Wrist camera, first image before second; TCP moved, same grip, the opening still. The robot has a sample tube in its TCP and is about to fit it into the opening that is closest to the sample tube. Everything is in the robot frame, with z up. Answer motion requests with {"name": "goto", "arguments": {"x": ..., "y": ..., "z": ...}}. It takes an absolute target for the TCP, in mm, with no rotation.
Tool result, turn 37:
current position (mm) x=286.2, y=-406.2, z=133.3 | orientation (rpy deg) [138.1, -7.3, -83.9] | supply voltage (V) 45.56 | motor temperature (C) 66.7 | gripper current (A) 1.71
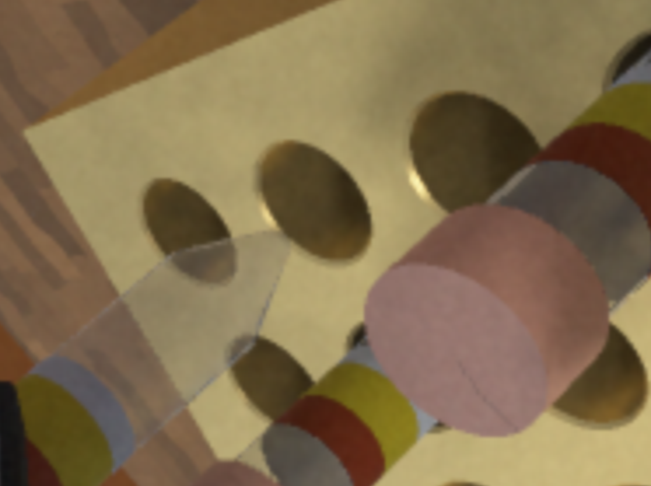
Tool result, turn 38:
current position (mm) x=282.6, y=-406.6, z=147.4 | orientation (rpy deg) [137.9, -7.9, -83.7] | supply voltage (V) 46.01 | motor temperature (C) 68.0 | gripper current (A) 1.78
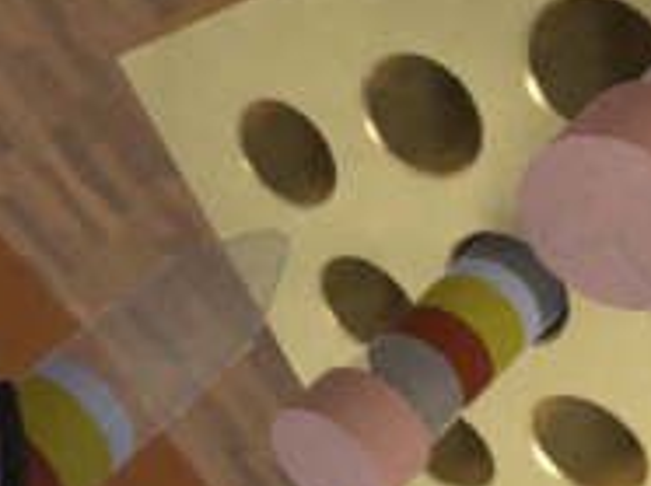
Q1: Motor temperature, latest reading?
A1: 68.0 C
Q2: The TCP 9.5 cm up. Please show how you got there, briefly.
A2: Now at x=282.6, y=-406.6, z=147.4
Move by x=0.0, y=0.0, z=95.0
x: 282.6 + 0.0 = 282.6
y: -406.6 + 0.0 = -406.6
z: 147.4 + 95.0 = 242.4
Answer: {"name": "goto", "arguments": {"x": 282.6, "y": -406.6, "z": 242.4}}
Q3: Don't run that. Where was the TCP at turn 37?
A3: x=286.2, y=-406.2, z=133.3
